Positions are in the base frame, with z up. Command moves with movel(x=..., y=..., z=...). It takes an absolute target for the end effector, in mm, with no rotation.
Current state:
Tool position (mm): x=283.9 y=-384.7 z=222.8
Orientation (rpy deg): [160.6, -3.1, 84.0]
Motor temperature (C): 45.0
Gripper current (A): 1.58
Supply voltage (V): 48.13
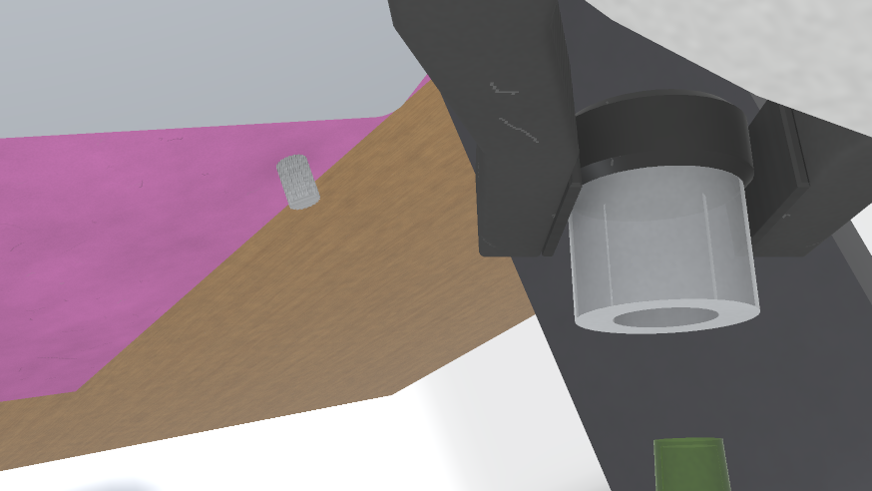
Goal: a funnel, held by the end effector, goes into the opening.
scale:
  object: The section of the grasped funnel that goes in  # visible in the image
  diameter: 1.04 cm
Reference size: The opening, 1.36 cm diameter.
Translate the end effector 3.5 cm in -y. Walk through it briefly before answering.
Now at x=283.9 y=-384.7 z=222.8
Move by x=0.0 y=-35.0 z=0.0
x: 283.9 + 0.0 = 283.9
y: -384.7 - 35.0 = -419.7
z: 222.8 + 0.0 = 222.8
So: movel(x=283.9, y=-419.7, z=222.8)
